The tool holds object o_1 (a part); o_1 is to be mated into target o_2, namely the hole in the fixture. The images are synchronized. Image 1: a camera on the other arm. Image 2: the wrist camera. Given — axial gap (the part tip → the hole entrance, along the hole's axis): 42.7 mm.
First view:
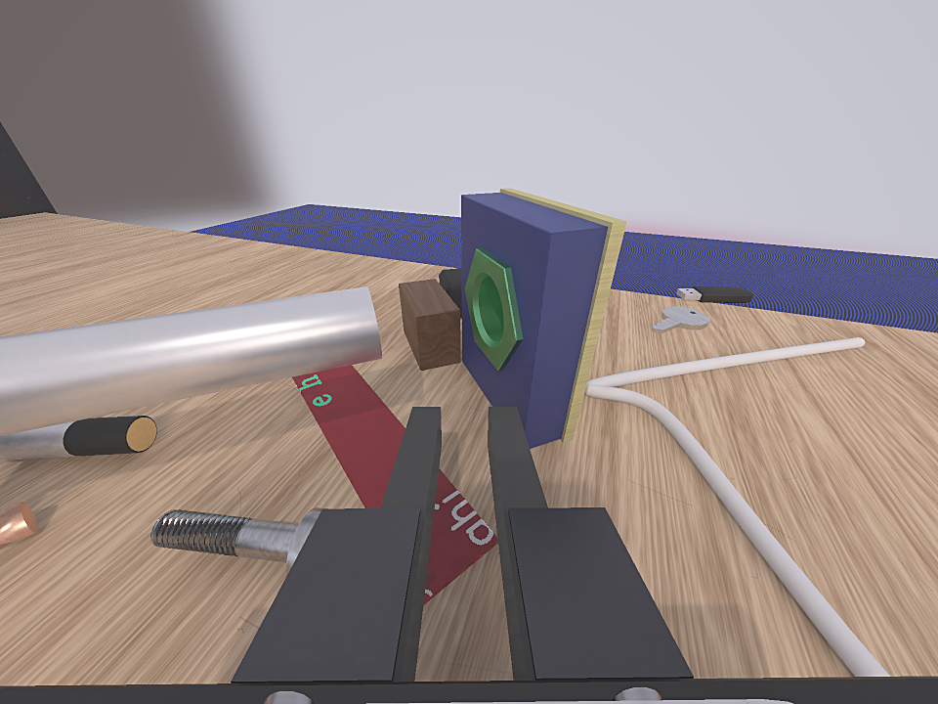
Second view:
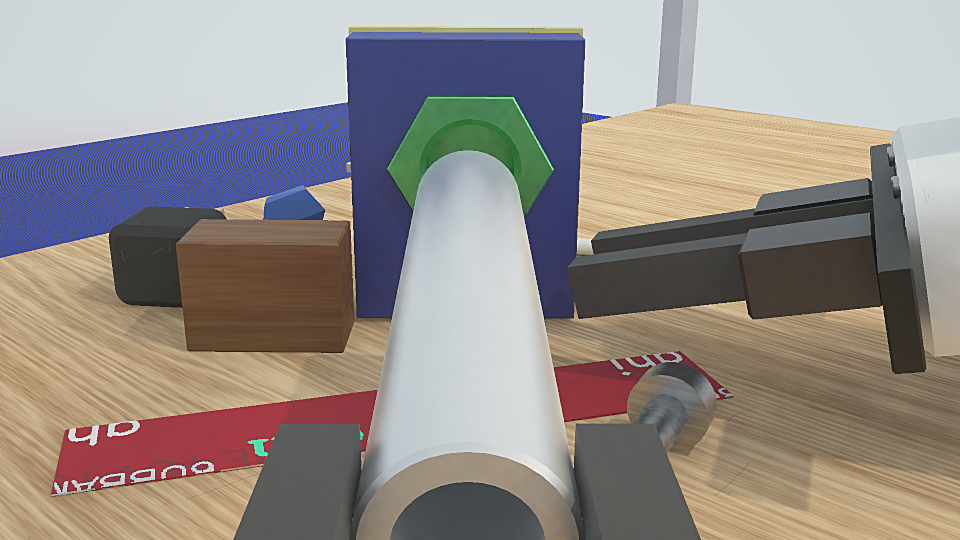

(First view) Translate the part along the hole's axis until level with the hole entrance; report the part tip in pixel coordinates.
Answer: (486, 304)

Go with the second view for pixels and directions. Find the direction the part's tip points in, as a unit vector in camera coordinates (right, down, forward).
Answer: [-0.01, -0.33, 0.94]

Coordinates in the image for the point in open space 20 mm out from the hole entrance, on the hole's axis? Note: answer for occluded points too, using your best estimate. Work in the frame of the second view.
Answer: (470, 187)

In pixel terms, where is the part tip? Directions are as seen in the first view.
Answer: (374, 323)

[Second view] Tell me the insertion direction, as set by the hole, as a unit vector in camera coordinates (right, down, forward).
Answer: [-0.01, -0.33, 0.94]

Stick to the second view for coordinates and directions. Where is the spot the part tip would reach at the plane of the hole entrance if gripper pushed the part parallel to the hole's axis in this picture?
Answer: (468, 161)

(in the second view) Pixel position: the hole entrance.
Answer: (470, 170)

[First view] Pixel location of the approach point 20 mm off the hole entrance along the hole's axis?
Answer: (437, 319)

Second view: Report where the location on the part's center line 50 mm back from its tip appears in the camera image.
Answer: (468, 269)

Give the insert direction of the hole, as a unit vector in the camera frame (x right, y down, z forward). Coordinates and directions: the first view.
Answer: [0.93, -0.20, 0.31]

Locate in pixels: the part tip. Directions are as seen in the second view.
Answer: (468, 201)

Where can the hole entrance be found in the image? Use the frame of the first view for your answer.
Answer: (486, 310)

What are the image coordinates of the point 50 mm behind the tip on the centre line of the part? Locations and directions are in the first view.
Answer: (206, 351)

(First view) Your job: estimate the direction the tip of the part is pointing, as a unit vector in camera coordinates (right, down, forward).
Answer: [0.93, -0.20, 0.31]

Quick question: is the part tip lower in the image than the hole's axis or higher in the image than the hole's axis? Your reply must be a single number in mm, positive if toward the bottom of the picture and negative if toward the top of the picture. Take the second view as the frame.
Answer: -2.4

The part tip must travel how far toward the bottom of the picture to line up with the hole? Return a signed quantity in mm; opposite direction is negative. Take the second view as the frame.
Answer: 2.4
